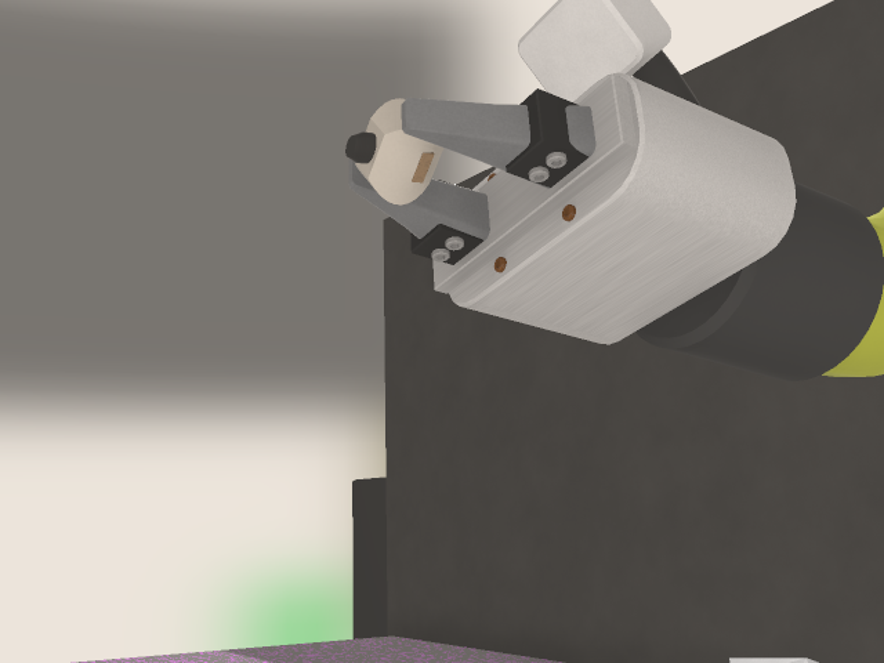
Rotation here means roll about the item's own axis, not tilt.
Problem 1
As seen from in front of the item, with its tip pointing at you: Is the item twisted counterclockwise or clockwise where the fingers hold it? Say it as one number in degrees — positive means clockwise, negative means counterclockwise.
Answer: -29

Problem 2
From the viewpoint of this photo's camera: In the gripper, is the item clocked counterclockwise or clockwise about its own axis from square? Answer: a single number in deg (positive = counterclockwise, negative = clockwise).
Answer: +29

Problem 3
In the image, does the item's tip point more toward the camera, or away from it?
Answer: Toward

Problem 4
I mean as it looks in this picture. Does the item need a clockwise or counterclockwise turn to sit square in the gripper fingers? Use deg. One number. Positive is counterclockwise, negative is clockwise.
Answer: -29

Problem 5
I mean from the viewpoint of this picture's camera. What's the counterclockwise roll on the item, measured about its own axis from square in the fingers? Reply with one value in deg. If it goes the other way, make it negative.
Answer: +29
